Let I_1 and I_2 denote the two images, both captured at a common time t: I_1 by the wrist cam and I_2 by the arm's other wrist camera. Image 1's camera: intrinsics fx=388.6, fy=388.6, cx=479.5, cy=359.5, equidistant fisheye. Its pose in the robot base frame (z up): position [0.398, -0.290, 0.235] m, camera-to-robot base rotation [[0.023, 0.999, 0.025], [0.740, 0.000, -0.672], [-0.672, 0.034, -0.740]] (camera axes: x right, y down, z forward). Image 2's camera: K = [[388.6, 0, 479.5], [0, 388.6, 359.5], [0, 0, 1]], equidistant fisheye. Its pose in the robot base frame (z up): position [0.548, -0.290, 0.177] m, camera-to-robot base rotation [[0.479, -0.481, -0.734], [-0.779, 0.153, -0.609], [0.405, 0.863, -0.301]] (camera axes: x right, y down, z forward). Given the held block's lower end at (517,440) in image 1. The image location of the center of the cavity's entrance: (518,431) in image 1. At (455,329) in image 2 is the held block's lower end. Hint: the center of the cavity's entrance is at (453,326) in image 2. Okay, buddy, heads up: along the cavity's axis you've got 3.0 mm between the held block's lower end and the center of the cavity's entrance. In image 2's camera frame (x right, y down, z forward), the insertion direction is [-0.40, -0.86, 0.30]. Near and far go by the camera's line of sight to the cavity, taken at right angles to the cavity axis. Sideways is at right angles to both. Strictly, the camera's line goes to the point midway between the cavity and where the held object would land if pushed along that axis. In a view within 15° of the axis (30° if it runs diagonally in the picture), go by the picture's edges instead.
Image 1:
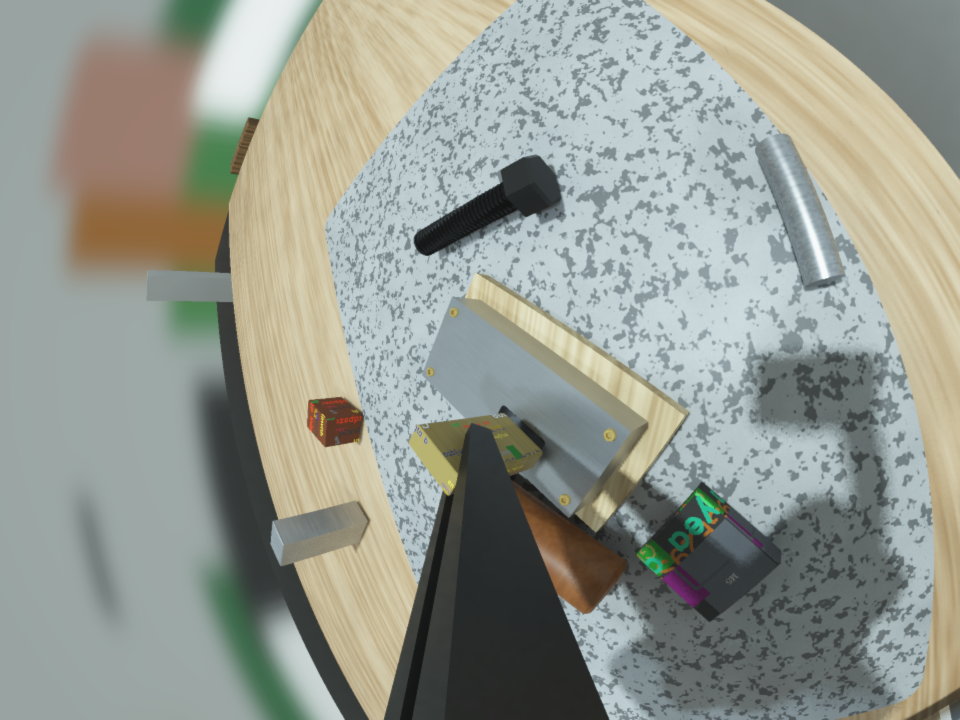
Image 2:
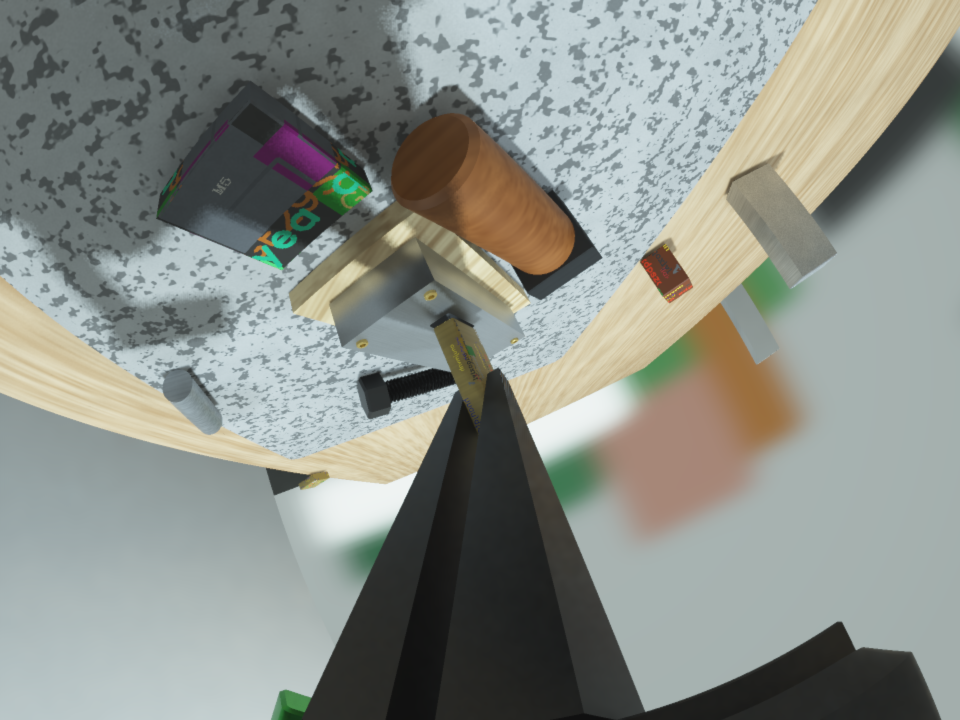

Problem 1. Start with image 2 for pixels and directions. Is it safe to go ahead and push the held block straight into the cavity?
No. Tilt the held block's rear end 3° closer to the camera, pivoting on its tip. Roll it 2° counterclockwise, as seen from its rear end. Shift the held block 3.1 mm farther from the camera. Then push it straight in.
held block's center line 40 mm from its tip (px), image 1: (440,457)
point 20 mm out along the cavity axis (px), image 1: (485,441)
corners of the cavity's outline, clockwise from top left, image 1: (502,403), (546,442), (534,461), (493,422)
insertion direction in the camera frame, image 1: [0.67, -0.03, 0.74]
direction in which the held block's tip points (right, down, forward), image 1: [0.68, 0.01, 0.73]
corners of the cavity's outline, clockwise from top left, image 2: (428,326), (448,312), (475,326), (457,337)
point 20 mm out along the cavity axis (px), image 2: (472,367)
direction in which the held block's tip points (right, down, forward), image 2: [-0.40, -0.88, 0.26]
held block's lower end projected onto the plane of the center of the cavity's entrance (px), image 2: (452,323)
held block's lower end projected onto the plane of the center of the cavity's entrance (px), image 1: (522,438)

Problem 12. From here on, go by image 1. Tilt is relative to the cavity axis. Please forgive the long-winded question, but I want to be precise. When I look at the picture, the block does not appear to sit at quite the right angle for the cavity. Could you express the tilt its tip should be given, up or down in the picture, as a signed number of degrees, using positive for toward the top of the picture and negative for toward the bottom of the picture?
+3°

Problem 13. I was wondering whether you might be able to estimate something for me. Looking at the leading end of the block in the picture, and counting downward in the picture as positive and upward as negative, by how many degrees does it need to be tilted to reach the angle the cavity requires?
-3°

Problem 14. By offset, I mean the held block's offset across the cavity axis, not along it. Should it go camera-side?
No.
